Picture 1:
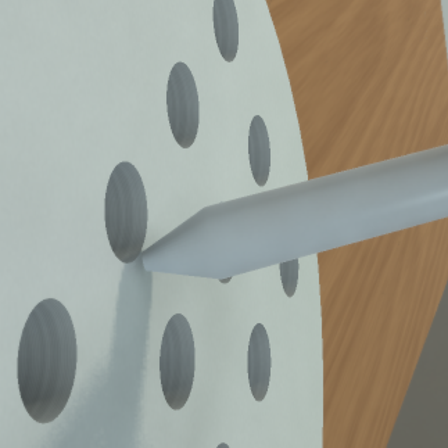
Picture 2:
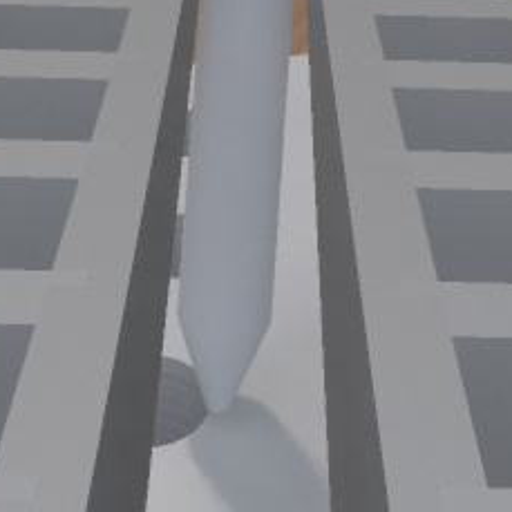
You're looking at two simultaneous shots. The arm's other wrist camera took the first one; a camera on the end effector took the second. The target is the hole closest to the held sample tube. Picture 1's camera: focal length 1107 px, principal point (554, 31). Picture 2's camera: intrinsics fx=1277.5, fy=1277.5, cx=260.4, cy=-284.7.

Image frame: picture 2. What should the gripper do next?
Tilt the held sample tube's tail end 4° left and 19° toward the camera, pivoting on its tip. Shift the held sample tube 7 mm left and 2 mm away from the camera. Then slide it straight in.
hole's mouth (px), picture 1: (126, 211)
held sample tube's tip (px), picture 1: (143, 261)
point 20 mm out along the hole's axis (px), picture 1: (276, 199)
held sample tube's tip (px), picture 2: (217, 407)
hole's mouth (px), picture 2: (148, 399)
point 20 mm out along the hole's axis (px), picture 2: (150, 232)
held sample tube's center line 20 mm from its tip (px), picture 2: (231, 210)
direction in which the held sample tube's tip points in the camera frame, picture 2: [-0.07, 0.99, -0.12]
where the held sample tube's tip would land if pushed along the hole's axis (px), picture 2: (217, 411)
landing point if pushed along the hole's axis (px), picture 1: (139, 261)
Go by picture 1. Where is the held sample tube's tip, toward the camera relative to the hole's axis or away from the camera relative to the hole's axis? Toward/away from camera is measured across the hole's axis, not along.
away
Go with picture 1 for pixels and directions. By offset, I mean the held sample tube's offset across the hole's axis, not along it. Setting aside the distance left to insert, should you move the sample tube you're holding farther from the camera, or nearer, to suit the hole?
Nearer
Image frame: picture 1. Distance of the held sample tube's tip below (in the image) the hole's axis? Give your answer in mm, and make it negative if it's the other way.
7
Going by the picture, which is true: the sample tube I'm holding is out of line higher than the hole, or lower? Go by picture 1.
lower
